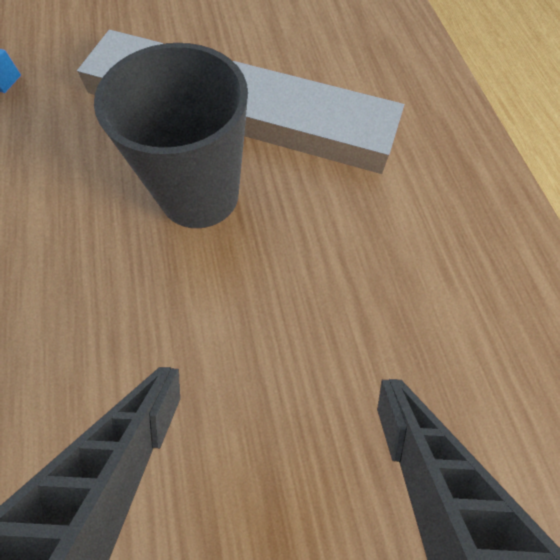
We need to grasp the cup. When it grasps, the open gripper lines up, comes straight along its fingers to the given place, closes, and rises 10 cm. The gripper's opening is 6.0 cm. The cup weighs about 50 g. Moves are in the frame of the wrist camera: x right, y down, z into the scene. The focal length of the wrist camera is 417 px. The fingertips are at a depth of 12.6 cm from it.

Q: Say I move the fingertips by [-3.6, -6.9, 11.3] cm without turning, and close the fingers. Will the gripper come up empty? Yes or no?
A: Yes

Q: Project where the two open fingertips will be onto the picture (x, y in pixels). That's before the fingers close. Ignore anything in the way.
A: [164, 214] and [269, 219]

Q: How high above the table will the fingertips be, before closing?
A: 1.4 cm
